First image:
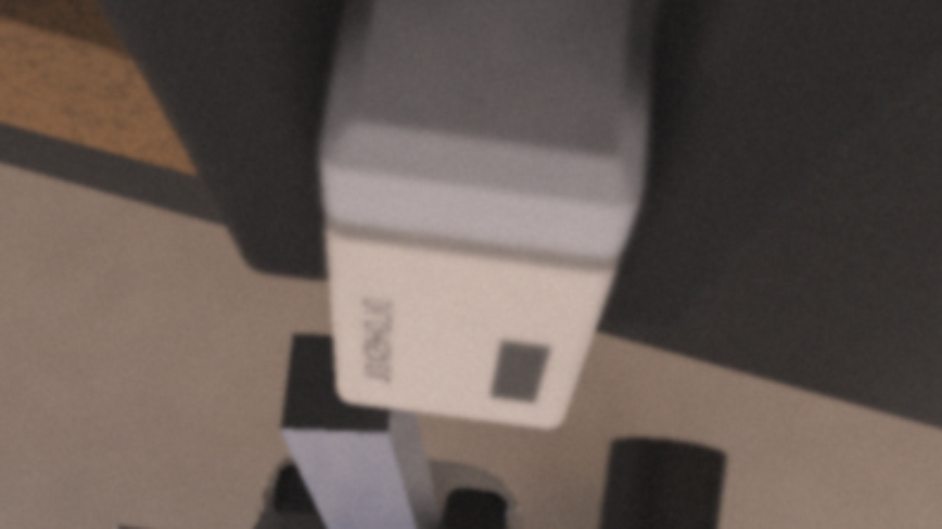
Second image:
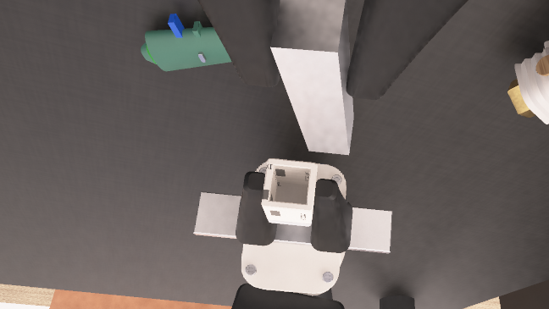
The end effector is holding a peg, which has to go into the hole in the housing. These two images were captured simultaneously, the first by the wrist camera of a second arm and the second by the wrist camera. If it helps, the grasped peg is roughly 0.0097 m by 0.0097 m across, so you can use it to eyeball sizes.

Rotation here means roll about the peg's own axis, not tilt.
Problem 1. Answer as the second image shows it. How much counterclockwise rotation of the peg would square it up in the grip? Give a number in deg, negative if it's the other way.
2
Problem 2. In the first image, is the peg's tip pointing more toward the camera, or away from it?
Toward
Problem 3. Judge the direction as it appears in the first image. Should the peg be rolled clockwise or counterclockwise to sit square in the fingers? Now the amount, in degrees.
Clockwise, 2°
